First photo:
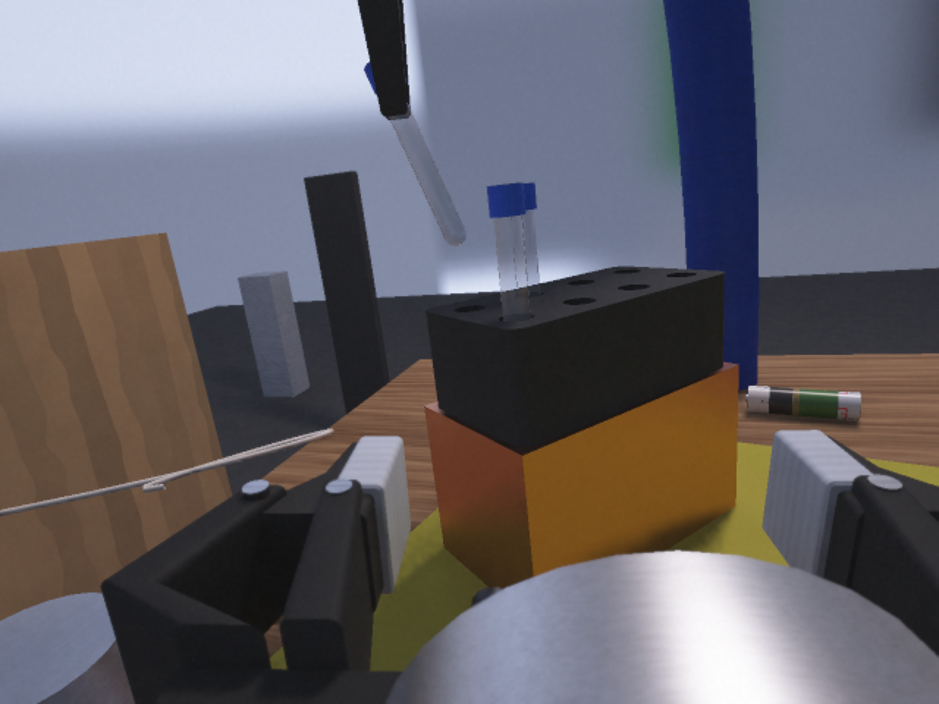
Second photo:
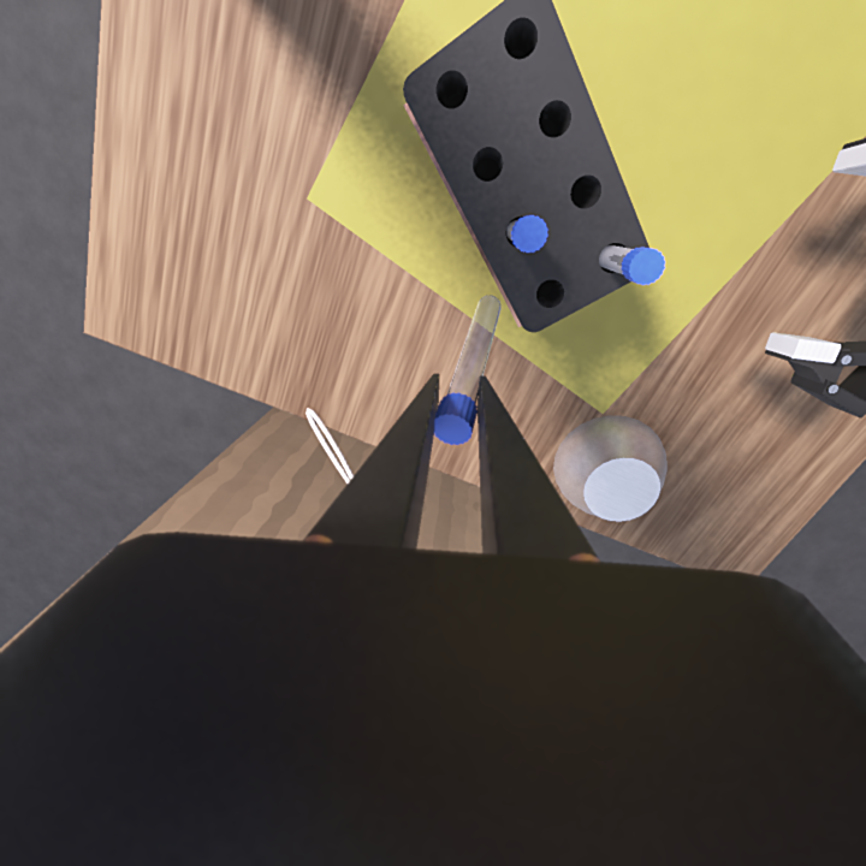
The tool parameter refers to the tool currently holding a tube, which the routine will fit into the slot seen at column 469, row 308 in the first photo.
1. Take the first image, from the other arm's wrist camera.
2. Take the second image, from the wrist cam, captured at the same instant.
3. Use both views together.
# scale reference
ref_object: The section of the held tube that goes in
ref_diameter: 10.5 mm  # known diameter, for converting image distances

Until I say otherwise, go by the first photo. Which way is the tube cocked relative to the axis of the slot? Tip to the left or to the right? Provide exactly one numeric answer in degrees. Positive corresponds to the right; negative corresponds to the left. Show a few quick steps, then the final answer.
Tip at (459, 244)
50 mm back along its center line: (413, 143)
If it were straight, that would be at (446, 130)
The difference has a component of 35.4 px to the left
At about 2.23 px/mm, that's 35.4 / 2.23 = 15.9 mm
Its tail end leans asin(15.9 / 50) = 19° that way, so its tip points to the right
Final answer: 19

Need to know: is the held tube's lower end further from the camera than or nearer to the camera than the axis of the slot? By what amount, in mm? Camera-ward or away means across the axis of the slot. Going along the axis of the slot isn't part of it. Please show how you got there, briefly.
Tip at (459, 244), slot at (469, 308)
Gap along the axis ≈ 25.0 mm
Pushed straight in, it lands at (465, 297)
Its miss has a component of 11.9 px further from the camera
Scale that way ≈ 0.4 px/mm
Offset = 11.9 / 0.4 = 29.8 mm
Final answer: Further, 29.8 mm

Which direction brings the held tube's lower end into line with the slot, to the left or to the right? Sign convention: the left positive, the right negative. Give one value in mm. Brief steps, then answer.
Tip at (459, 244), slot at (469, 308)
Gap along the axis ≈ 25.0 mm
Pushed straight in, it lands at (465, 297)
Its miss has a component of 2.6 px to the left
Scale that way ≈ 2.21 px/mm
Offset = 2.6 / 2.21 = 1.2 mm
Final answer: -1.2

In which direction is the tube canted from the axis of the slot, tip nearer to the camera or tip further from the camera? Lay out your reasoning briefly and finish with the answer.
If it were straight, the tube would be seen about 85° from end-on
It's seen about 93° from end-on
Its tail end leans 93 - 85 = 8° further from the camera, so its tip points nearer to the camera
Final answer: Nearer
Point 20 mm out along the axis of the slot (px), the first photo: (464, 261)
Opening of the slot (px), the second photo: (550, 293)
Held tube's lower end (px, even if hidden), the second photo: (490, 301)
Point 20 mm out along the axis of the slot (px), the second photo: (556, 299)
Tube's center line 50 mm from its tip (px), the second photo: (471, 363)
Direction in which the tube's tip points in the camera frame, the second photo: [0.23, -0.66, 0.71]
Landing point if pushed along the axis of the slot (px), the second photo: (489, 294)
